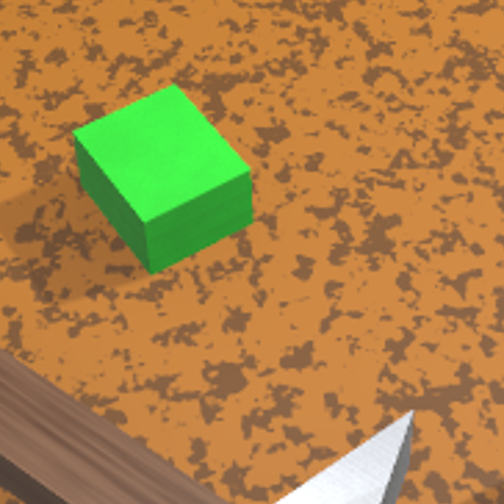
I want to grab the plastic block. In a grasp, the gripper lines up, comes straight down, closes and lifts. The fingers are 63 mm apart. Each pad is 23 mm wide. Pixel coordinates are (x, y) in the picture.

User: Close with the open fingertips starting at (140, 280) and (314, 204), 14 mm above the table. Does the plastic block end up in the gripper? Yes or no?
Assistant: No
